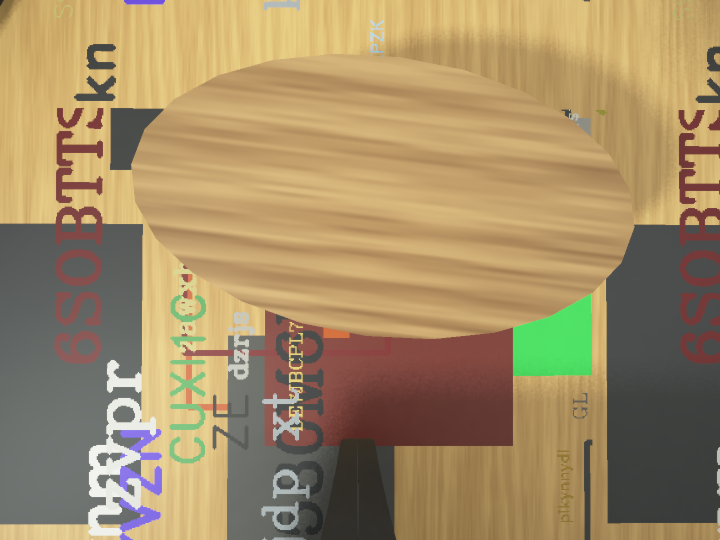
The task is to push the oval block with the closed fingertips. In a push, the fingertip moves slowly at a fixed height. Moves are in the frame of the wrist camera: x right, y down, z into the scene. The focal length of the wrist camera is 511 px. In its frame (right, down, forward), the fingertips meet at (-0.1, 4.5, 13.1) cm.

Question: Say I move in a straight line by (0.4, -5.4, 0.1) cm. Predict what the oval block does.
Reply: It slides along with almost no turn.
